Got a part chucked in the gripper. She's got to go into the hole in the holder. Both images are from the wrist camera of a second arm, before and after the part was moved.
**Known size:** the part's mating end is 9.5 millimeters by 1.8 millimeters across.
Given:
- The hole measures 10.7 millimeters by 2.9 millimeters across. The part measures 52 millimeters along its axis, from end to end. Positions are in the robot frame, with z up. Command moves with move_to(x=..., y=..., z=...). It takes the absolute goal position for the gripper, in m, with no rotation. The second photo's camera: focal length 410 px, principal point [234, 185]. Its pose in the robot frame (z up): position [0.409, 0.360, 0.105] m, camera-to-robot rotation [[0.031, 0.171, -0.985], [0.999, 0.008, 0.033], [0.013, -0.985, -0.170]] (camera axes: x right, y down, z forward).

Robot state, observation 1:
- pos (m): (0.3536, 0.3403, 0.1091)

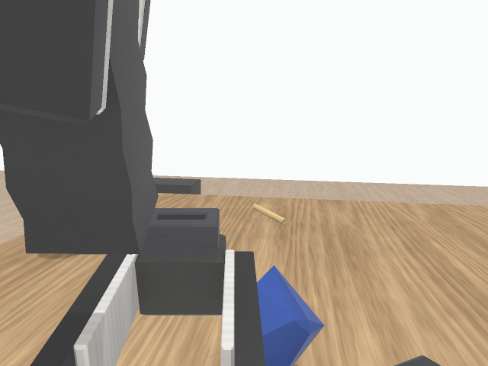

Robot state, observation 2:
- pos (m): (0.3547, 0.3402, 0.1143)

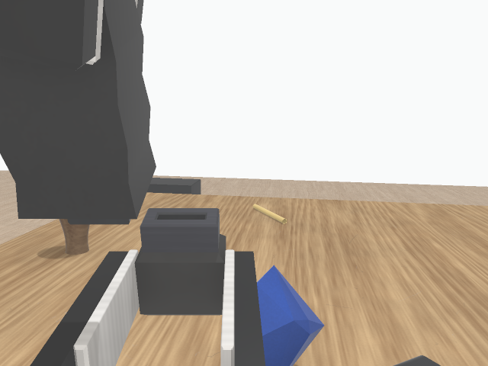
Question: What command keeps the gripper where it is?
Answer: move_to(x=0.3547, y=0.3402, z=0.1143)

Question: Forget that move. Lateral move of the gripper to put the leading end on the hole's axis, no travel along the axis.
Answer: move_to(x=0.3304, y=0.3500, z=0.1196)
